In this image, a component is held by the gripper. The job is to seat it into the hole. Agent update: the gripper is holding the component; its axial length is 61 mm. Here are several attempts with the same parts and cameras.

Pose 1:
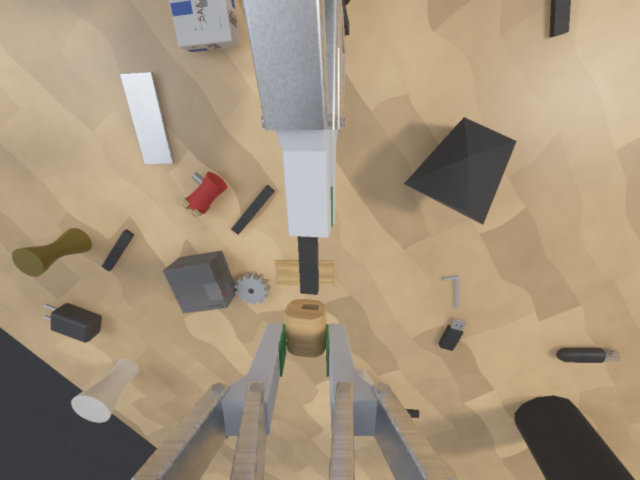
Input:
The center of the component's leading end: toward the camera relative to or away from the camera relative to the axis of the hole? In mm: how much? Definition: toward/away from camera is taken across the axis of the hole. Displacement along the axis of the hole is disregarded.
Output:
0 mm

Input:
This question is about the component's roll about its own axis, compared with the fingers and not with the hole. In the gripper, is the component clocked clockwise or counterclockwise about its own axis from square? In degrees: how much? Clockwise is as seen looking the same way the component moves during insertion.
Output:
0 degrees

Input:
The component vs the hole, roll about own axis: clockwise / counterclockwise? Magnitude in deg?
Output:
0 degrees

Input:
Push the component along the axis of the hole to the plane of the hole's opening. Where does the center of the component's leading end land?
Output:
x=310, y=306

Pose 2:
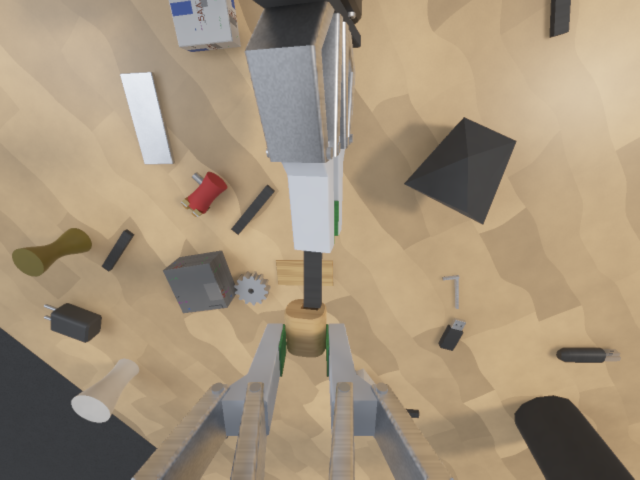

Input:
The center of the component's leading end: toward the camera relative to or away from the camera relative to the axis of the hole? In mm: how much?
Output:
0 mm

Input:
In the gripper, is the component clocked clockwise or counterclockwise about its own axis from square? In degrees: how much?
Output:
Counterclockwise, 7 degrees

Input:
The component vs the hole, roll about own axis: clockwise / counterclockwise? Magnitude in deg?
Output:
Counterclockwise, 2 degrees

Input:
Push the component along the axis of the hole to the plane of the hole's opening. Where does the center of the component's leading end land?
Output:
x=312, y=306

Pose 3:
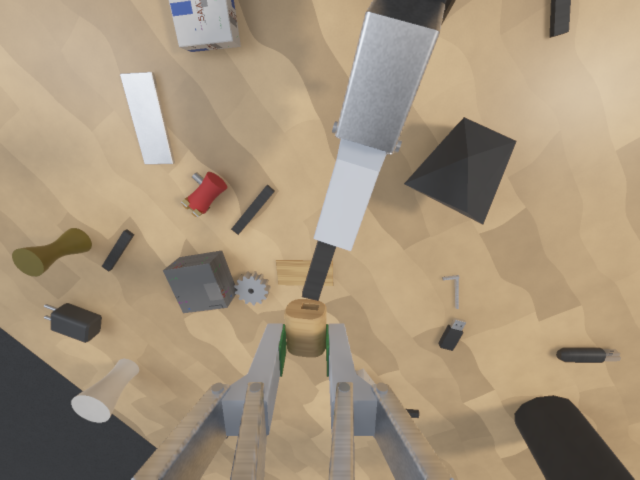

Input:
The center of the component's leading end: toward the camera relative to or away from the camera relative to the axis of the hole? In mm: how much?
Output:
0 mm

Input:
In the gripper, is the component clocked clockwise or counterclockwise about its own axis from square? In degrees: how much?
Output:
Counterclockwise, 13 degrees

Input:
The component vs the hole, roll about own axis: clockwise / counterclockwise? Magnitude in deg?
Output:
Counterclockwise, 13 degrees

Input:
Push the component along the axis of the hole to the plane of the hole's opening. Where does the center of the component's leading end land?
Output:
x=310, y=306

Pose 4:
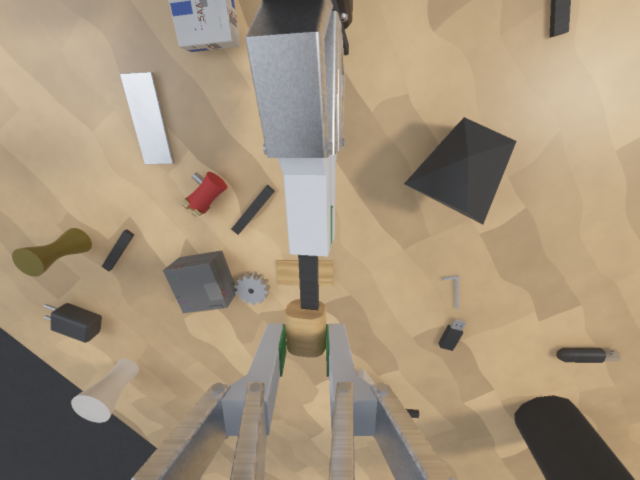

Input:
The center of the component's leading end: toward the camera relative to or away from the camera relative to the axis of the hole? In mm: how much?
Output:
0 mm

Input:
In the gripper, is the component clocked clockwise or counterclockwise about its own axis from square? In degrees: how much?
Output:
0 degrees

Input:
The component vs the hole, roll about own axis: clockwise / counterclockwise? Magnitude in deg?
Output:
0 degrees

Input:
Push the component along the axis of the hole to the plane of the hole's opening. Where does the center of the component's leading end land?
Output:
x=310, y=306

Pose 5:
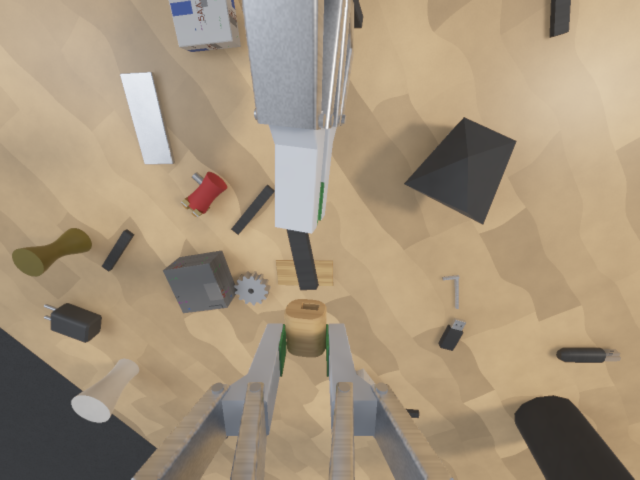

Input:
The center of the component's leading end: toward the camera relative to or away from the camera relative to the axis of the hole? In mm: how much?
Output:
0 mm

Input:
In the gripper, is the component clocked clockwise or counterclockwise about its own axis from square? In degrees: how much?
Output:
Counterclockwise, 1 degree

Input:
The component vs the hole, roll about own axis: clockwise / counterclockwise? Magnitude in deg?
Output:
Clockwise, 3 degrees

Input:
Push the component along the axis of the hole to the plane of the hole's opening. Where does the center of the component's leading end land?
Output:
x=310, y=306

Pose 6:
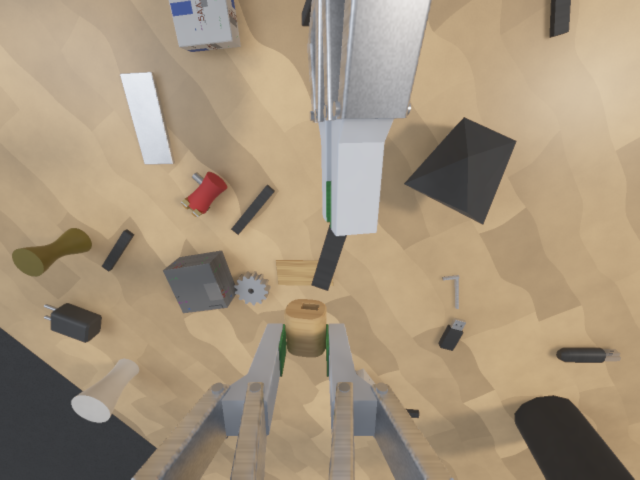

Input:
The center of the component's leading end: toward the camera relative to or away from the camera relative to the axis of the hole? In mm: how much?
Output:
Toward, 3 mm

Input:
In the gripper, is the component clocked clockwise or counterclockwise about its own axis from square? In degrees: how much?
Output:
Clockwise, 21 degrees

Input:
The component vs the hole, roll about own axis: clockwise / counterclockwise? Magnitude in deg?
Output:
Clockwise, 1 degree

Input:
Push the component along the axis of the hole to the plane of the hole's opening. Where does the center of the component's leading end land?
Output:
x=320, y=309

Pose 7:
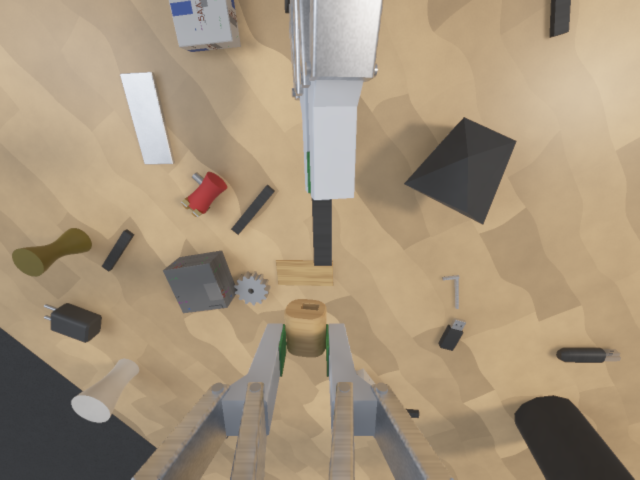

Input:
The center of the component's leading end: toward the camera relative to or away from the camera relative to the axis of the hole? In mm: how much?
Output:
Away, 2 mm

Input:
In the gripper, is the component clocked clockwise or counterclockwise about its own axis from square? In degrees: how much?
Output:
Clockwise, 16 degrees

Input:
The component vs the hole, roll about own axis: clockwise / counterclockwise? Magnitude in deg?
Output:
Counterclockwise, 5 degrees

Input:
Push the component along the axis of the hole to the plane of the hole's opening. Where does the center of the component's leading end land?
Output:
x=323, y=303

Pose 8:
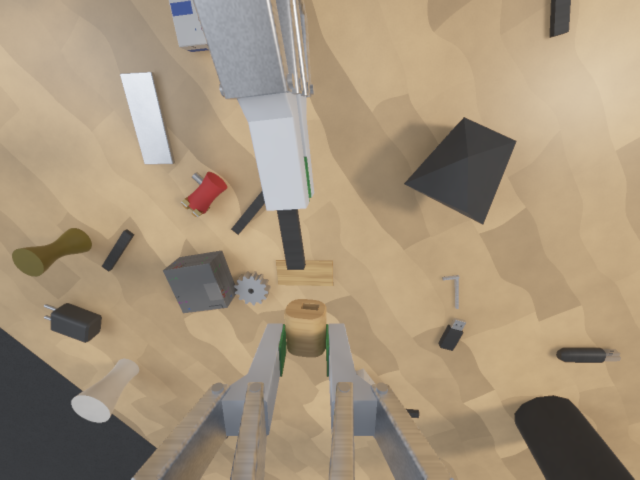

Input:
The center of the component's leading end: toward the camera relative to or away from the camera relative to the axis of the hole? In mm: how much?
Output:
Away, 5 mm

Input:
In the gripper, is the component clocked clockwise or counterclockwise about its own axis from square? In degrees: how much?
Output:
0 degrees

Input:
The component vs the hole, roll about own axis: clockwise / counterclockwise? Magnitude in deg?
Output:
Counterclockwise, 3 degrees

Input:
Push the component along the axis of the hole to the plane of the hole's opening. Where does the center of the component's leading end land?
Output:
x=298, y=302
